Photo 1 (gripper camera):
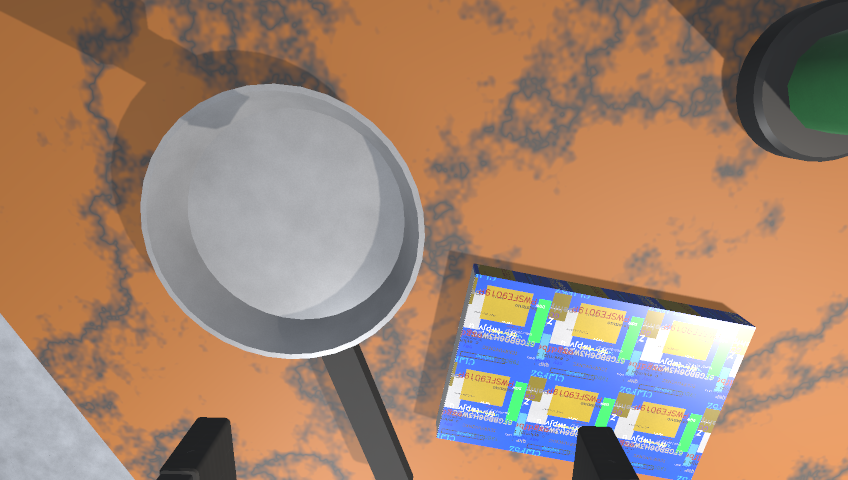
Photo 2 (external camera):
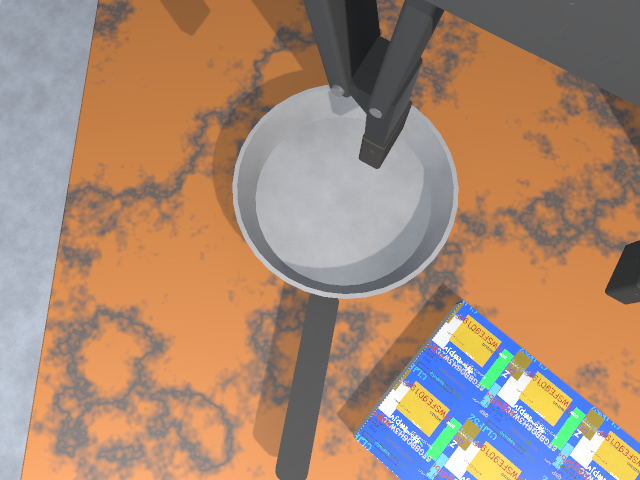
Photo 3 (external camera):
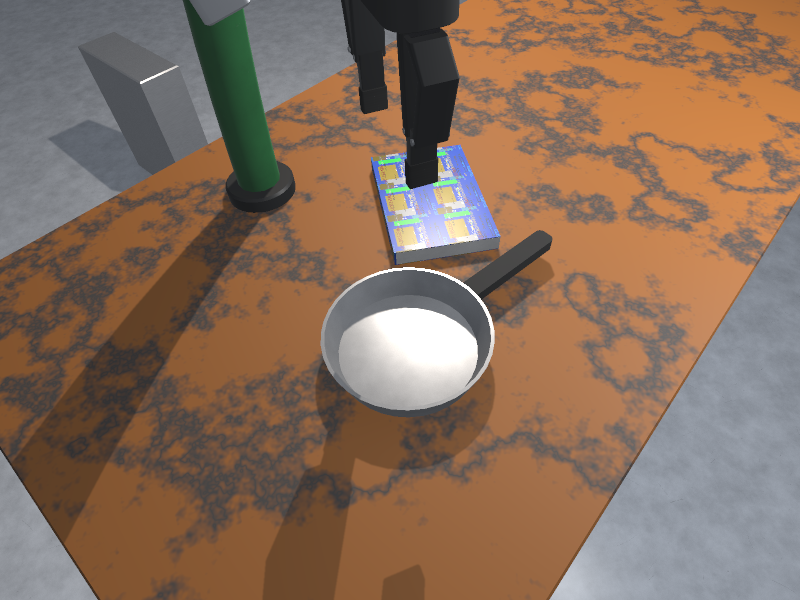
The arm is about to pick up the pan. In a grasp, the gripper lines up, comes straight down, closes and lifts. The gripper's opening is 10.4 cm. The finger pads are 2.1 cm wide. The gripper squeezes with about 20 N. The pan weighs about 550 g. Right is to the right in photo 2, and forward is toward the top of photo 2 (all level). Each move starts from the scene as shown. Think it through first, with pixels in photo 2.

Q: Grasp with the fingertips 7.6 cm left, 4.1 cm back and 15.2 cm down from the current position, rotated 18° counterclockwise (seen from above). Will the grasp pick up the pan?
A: Open fingertips: (246, 311) and (392, 342)
Their height above the table: 3.7 cm
Way in: clear.
Between the pads: nothing. They close 0.7 cm short of it.
Answer: No

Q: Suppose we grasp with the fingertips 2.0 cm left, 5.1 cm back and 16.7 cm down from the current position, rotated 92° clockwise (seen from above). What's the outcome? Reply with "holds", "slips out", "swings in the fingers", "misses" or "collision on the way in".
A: Open fingertips: (360, 405) and (432, 280)
Their height above the table: 2.3 cm
Way in: a finger hits the pan at (429, 258).
Answer: collision on the way in
